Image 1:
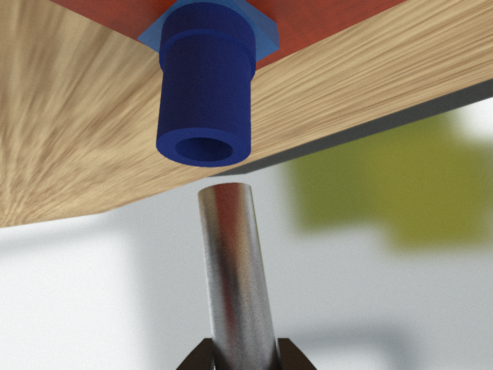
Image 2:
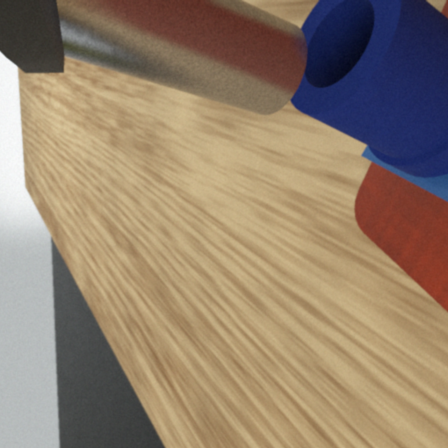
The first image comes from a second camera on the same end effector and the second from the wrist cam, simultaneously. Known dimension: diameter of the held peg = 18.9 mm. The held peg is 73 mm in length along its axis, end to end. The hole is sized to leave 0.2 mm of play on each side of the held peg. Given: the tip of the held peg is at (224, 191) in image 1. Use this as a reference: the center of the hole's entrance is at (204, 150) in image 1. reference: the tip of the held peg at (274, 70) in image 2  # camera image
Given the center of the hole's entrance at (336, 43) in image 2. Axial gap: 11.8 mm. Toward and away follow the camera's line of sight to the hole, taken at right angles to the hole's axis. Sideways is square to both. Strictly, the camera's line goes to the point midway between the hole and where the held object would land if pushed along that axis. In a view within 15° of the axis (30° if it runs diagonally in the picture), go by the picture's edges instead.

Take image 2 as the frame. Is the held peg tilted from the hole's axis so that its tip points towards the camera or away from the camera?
Away

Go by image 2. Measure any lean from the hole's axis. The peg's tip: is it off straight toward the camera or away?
Away, by 7°.

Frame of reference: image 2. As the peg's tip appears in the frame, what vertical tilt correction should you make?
Tip tilted down

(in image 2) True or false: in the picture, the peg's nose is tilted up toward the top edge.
True

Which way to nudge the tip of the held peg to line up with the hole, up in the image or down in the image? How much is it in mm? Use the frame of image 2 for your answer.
Up, 11 mm
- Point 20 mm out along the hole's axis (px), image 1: (201, 208)
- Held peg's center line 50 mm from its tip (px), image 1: (245, 349)
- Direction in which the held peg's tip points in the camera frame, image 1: [-0.15, -0.94, 0.29]
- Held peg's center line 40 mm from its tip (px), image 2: (111, 9)
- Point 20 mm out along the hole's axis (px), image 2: (271, 1)
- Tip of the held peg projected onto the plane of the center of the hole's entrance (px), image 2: (311, 90)
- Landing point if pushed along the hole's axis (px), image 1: (225, 160)

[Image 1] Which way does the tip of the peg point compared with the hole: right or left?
Left

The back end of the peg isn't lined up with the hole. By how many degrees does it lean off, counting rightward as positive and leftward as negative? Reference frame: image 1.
+8°
